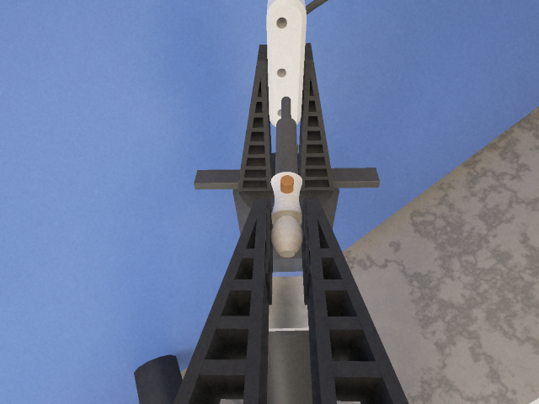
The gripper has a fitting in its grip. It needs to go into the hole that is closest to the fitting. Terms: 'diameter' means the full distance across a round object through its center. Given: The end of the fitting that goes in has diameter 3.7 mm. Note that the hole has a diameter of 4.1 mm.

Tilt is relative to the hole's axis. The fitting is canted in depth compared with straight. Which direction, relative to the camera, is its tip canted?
Toward the camera
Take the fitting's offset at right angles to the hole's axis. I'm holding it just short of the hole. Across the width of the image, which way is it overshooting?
To the right.
